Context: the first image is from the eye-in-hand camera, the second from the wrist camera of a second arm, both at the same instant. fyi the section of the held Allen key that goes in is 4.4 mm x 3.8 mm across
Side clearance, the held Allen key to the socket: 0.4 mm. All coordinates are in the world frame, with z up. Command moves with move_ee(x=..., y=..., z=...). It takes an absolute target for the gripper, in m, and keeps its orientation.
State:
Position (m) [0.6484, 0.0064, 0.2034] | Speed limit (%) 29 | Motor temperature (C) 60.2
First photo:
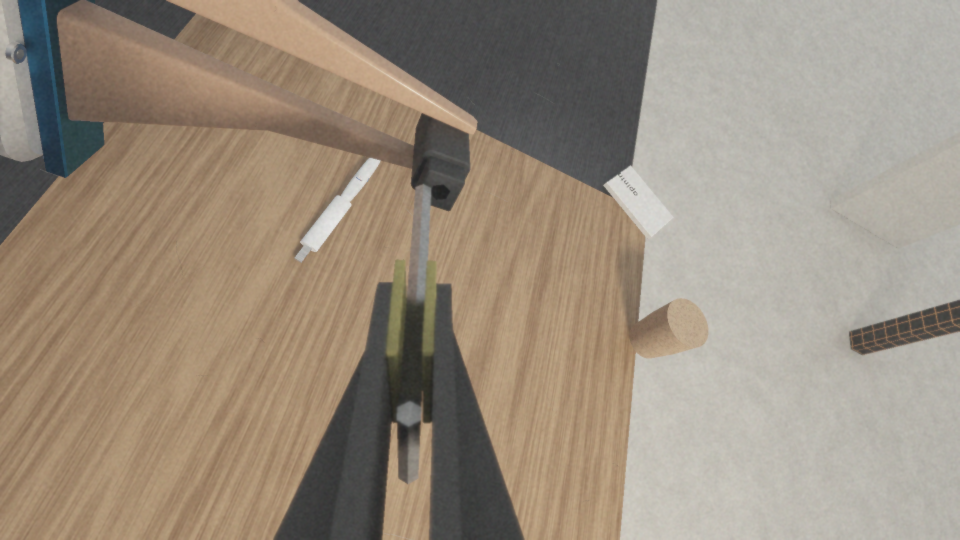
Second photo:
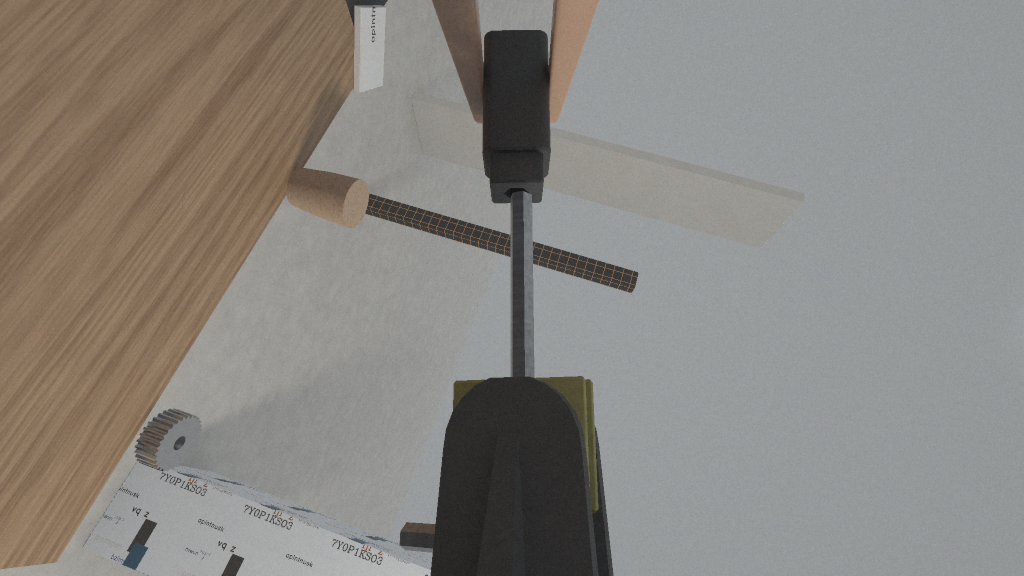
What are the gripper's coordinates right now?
[0.6484, 0.0064, 0.2034]
